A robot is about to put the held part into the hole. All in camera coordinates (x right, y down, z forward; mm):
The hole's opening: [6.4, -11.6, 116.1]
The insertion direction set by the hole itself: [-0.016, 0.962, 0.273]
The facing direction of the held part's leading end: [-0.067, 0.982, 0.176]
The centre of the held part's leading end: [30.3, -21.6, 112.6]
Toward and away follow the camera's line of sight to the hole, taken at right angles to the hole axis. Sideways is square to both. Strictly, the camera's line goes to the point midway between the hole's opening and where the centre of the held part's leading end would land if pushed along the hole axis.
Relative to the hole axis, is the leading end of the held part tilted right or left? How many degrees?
left, 2 deg
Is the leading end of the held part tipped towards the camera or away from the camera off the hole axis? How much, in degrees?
towards, 6 deg
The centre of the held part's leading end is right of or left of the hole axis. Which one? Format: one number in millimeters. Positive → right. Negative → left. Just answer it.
23.5
